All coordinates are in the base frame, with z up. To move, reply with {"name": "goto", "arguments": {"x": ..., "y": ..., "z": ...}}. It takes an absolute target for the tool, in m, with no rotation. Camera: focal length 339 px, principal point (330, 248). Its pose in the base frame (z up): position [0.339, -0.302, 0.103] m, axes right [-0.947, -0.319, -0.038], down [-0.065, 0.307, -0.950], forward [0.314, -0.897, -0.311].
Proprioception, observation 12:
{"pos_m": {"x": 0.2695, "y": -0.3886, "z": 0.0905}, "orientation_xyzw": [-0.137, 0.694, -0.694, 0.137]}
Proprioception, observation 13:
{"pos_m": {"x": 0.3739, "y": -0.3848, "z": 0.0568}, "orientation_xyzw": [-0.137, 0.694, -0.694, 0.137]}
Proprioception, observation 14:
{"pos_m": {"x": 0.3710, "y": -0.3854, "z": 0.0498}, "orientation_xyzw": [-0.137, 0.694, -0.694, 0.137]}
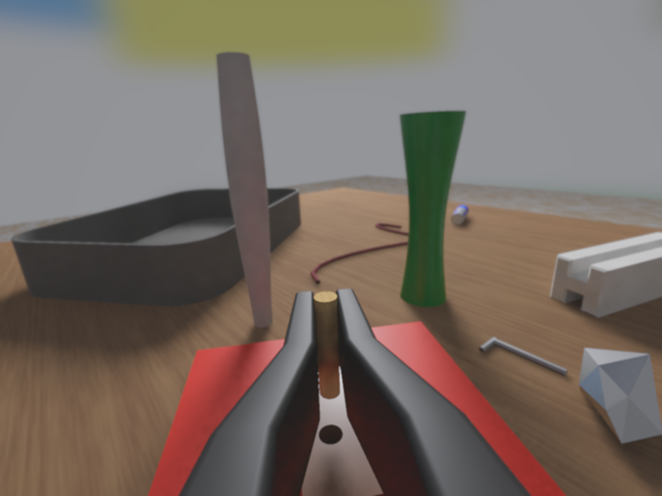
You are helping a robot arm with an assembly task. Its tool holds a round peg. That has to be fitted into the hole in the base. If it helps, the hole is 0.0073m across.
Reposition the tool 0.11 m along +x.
{"name": "goto", "arguments": {"x": 0.4810, "y": -0.3854, "z": 0.0498}}

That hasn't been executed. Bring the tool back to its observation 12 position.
{"name": "goto", "arguments": {"x": 0.2695, "y": -0.3886, "z": 0.0905}}
